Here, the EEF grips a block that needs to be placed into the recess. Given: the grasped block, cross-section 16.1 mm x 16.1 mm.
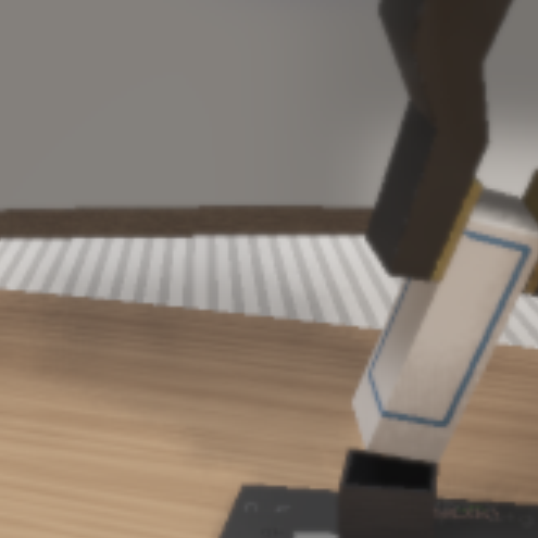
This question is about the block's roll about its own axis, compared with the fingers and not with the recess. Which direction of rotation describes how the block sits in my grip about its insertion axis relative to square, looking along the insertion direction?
Clockwise
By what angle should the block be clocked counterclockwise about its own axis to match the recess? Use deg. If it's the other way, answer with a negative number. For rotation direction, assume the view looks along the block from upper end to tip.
-19
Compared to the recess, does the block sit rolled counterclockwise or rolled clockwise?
Counterclockwise
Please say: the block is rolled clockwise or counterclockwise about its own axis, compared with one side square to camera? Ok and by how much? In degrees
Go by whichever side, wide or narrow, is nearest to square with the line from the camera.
Counterclockwise, 26°
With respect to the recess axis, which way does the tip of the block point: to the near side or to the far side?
Far side
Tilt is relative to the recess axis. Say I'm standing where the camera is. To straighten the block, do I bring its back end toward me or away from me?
Away
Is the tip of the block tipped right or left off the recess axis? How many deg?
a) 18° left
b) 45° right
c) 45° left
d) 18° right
a
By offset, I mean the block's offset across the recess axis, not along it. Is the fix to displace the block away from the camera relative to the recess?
No
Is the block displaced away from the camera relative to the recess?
Yes
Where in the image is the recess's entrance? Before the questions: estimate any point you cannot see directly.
[390, 469]
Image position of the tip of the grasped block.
[393, 434]
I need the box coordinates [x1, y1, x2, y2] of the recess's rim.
[345, 450, 433, 490]
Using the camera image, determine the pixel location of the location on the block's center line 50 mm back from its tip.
[486, 228]
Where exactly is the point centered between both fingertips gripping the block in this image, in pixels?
[468, 270]
